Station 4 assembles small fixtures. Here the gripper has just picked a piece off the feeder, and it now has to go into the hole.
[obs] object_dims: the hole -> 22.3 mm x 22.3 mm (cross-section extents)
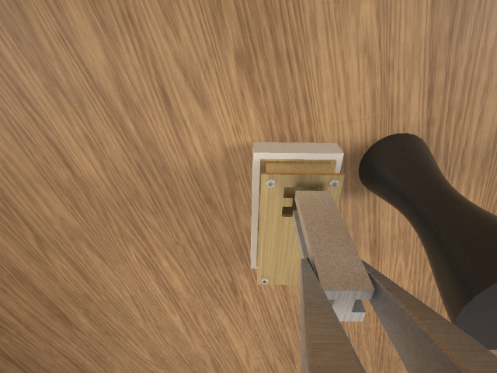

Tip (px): (310, 204)
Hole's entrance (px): (300, 202)
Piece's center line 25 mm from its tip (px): (319, 232)
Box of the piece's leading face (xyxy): [293, 191, 328, 217]
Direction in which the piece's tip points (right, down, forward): [0.00, -0.54, 0.84]
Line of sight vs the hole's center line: 37 degrees
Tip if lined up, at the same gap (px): (301, 206)
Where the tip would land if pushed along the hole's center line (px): (309, 200)
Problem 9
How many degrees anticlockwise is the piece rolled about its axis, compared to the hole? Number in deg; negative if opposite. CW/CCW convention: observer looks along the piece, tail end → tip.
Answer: 0
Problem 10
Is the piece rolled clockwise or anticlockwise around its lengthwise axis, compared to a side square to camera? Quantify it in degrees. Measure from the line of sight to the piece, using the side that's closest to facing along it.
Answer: 22 degrees clockwise
